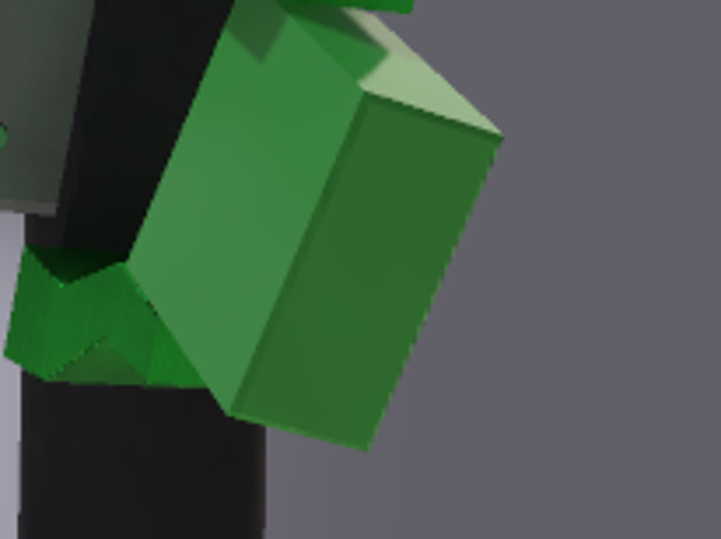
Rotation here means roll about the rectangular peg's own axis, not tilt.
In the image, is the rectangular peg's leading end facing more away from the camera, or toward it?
Toward
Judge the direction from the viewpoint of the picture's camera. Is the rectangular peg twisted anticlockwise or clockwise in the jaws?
Clockwise
